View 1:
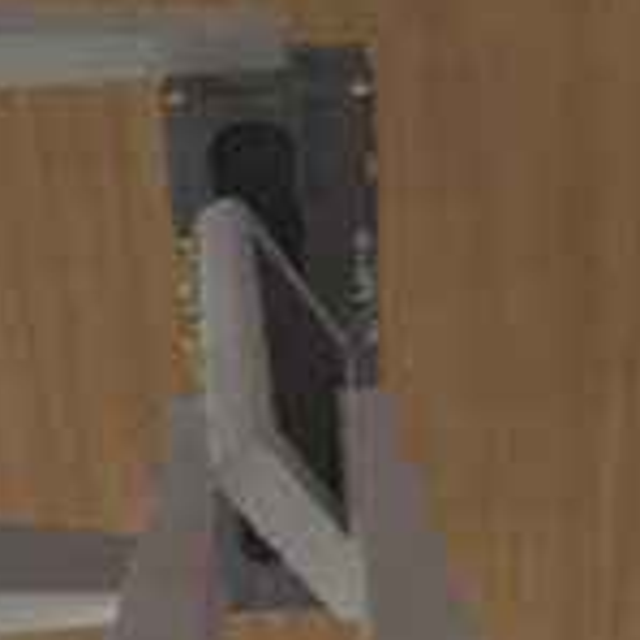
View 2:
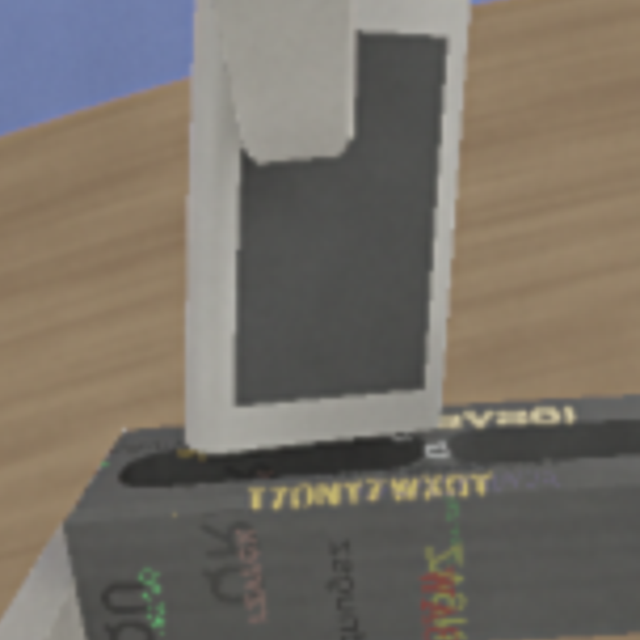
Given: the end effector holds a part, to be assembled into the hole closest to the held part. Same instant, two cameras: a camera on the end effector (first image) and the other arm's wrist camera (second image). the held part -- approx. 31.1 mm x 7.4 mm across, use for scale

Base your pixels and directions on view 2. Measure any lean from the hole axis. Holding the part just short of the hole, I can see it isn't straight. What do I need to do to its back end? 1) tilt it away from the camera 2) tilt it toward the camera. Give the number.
2
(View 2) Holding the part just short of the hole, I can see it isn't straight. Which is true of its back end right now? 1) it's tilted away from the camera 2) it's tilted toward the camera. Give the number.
1
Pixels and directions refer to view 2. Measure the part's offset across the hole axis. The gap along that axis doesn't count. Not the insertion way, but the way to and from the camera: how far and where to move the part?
1 mm closer to the camera
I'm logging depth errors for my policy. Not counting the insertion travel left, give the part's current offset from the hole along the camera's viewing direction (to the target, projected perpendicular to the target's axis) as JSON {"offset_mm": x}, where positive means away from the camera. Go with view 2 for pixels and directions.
{"offset_mm": 1}
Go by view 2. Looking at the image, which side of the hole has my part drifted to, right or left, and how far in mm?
Right, 5 mm
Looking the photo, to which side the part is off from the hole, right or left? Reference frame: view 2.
Right
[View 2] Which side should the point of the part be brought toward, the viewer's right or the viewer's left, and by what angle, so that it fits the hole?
The viewer's right, 8°
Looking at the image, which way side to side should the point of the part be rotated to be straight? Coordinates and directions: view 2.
Right
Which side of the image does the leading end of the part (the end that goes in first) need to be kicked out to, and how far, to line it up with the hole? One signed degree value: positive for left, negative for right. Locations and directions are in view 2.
-8°
